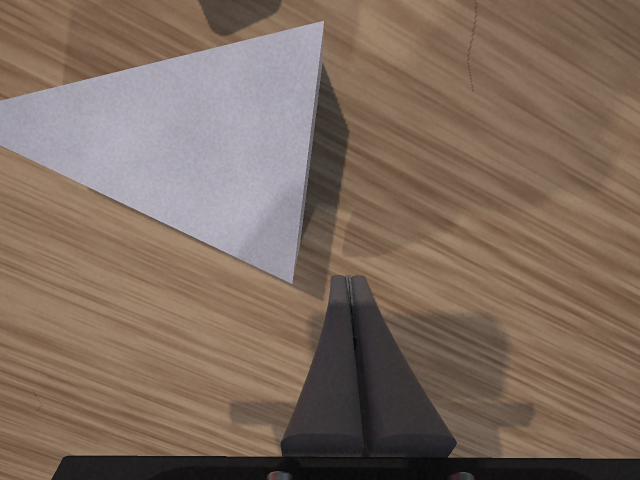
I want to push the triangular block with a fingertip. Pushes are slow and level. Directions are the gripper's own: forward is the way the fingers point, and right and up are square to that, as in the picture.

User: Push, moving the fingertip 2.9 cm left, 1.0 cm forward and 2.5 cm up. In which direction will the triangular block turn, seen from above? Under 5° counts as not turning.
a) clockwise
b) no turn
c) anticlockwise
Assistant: a
